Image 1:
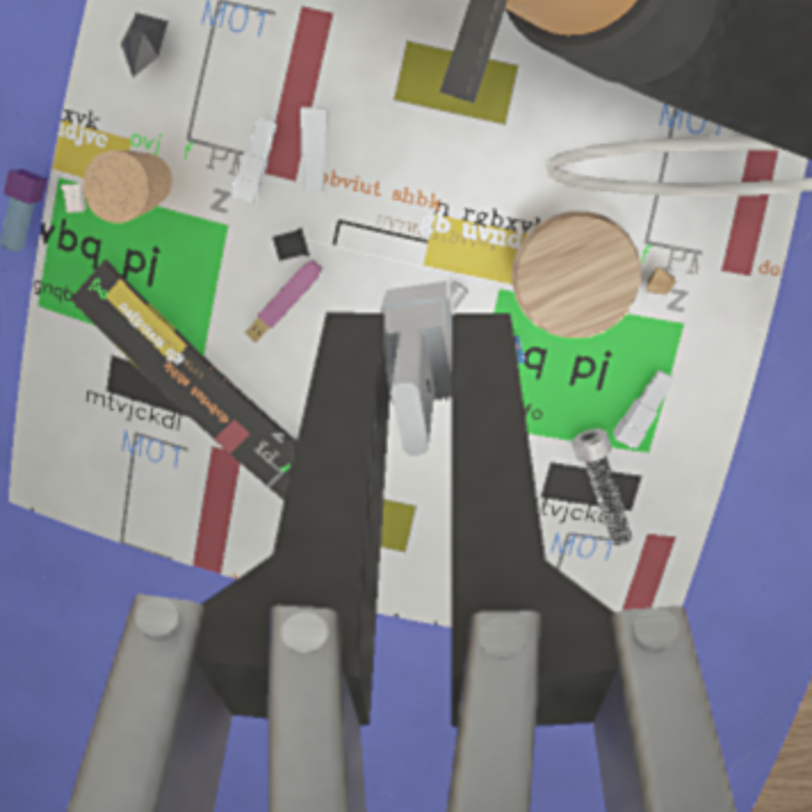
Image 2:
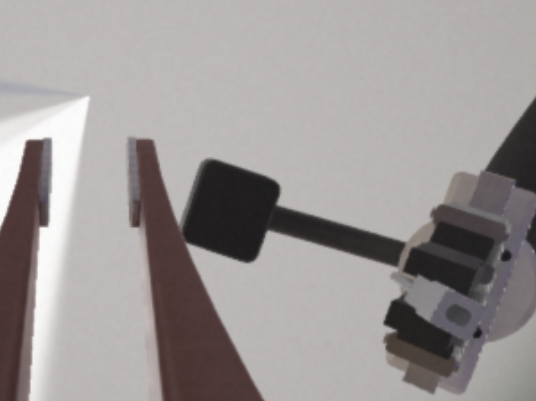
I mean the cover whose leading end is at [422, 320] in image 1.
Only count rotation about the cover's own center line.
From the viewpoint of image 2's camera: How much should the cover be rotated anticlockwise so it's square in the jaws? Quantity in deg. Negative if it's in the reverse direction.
9.2
